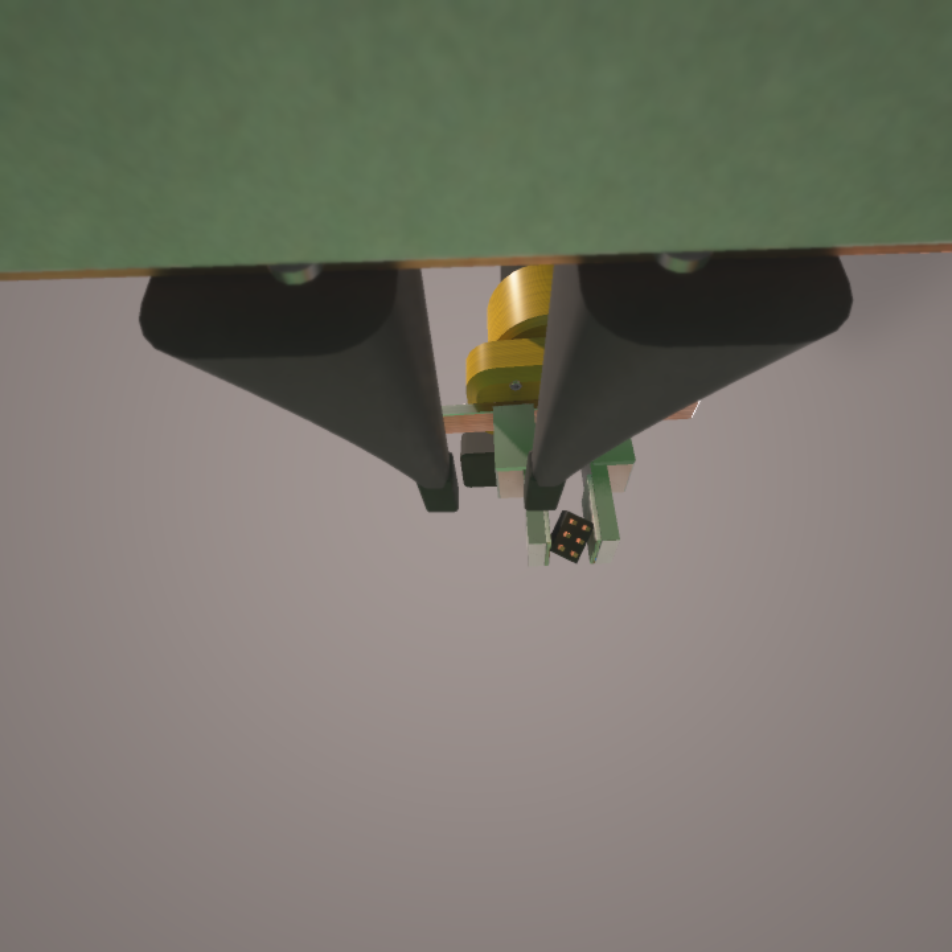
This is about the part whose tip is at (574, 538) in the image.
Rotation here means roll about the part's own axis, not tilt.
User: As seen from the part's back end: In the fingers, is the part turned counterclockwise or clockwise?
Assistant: counterclockwise

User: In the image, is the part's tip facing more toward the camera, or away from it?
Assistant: toward

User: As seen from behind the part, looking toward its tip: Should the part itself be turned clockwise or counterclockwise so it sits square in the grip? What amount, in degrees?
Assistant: 29° clockwise
